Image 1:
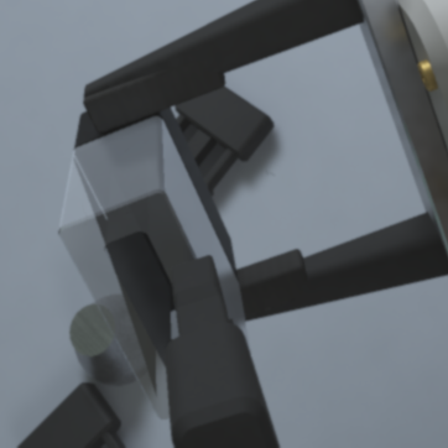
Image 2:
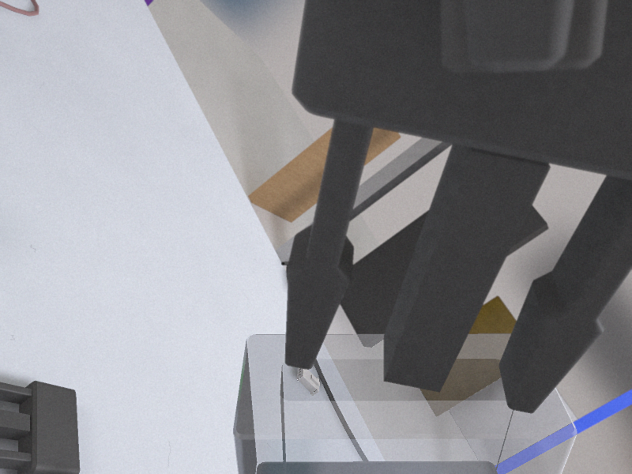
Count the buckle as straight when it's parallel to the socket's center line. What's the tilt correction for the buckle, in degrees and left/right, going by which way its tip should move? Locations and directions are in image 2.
10° right
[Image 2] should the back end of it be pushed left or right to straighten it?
left
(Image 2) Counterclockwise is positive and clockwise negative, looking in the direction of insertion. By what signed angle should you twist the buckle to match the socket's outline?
+6°
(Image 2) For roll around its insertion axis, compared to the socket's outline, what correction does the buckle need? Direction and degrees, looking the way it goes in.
Counterclockwise 6°
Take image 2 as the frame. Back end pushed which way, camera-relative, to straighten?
Away from the camera.
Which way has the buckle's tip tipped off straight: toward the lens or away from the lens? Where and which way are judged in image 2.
Away from the lens, by 3°.
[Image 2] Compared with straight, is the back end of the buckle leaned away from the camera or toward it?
Toward the camera
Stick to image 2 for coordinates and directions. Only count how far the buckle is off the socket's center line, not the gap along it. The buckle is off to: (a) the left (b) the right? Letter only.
b
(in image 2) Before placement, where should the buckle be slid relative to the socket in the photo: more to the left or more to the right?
It should be slid more to the left.
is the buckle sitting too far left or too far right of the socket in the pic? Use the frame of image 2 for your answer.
too far right
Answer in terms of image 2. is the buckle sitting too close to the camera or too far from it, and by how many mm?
too close to the camera, 8.4 mm
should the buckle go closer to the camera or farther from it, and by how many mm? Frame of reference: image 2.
farther from the camera, 8.4 mm
